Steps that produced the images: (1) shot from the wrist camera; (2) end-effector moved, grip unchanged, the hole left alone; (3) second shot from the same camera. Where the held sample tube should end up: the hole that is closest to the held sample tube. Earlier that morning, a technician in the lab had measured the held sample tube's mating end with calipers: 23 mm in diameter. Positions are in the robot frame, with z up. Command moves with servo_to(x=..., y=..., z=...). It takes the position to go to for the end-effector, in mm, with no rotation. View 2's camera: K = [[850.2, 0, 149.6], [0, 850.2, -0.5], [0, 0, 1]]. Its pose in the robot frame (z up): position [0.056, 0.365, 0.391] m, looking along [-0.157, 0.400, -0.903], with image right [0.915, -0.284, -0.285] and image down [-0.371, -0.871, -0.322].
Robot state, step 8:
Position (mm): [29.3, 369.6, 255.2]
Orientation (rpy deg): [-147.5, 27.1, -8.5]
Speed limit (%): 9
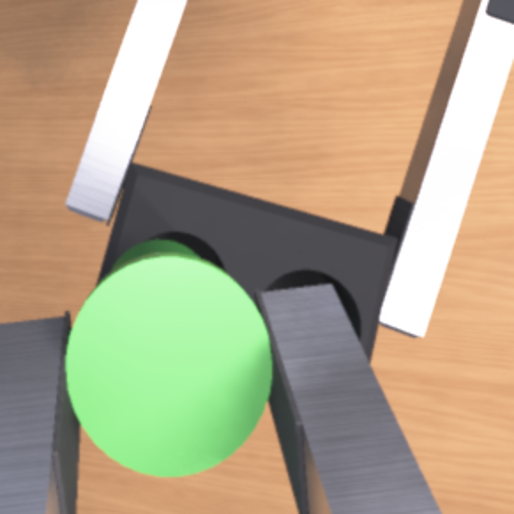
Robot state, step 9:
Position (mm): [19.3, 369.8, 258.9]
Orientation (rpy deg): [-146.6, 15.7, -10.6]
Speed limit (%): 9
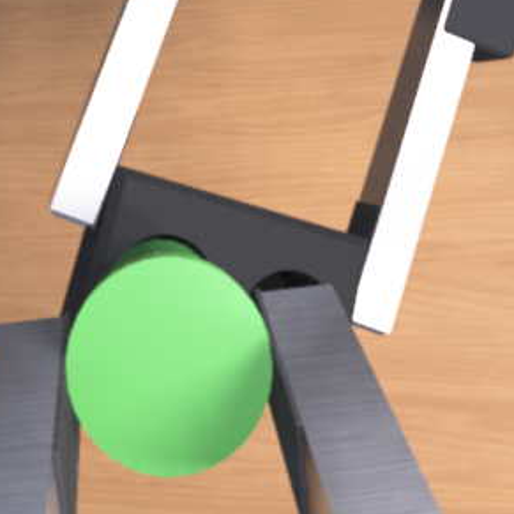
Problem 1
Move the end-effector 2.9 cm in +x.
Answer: servo_to(x=48.3, y=369.8, z=258.9)
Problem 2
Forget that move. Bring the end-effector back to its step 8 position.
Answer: servo_to(x=29.3, y=369.6, z=255.2)
